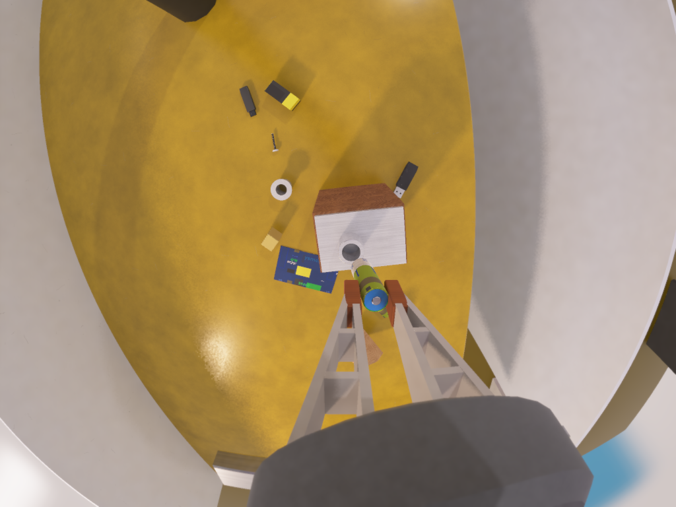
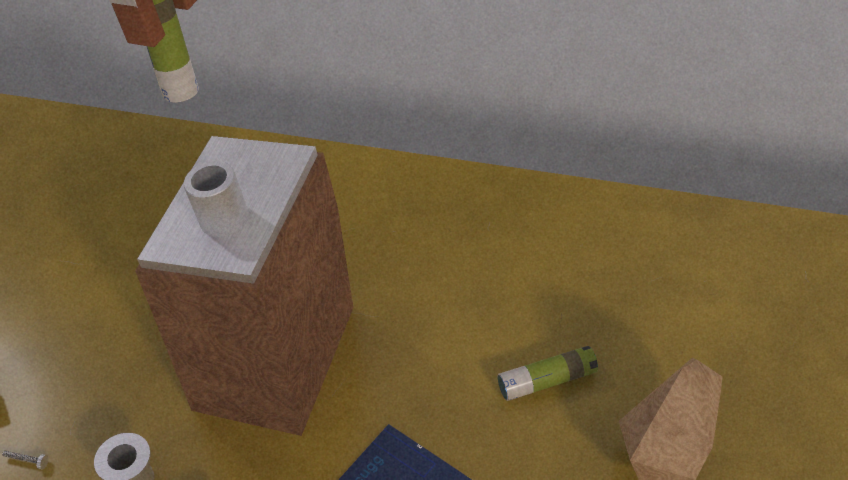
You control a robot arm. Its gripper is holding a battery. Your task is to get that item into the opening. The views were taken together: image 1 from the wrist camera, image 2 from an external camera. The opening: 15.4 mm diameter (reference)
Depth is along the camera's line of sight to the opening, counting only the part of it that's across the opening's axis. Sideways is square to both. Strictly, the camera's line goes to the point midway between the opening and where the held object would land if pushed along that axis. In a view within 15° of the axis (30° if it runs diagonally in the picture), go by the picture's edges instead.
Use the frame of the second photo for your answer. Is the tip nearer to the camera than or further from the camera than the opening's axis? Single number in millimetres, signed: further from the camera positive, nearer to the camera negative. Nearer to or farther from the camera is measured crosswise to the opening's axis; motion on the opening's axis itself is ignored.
5.5
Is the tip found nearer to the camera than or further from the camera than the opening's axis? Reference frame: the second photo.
further
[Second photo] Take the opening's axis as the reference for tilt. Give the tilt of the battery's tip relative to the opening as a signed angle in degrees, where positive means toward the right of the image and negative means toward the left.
-3°
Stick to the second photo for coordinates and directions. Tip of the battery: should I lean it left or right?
Right.
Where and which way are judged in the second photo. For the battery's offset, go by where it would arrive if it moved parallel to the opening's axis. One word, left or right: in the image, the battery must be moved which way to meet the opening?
left
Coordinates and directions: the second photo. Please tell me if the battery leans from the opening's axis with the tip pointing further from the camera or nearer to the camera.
nearer
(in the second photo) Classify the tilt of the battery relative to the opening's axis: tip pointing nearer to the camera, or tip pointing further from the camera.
nearer
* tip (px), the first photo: (361, 267)
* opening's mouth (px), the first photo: (351, 252)
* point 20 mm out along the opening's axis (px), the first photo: (352, 260)
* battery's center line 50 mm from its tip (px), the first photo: (376, 300)
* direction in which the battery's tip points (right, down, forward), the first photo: [-0.08, -0.30, 0.95]
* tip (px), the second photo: (180, 92)
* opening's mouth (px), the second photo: (208, 178)
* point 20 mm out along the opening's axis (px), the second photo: (195, 142)
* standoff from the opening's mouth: 41.3 mm
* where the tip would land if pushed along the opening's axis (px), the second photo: (210, 168)
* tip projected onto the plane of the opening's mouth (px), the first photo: (357, 249)
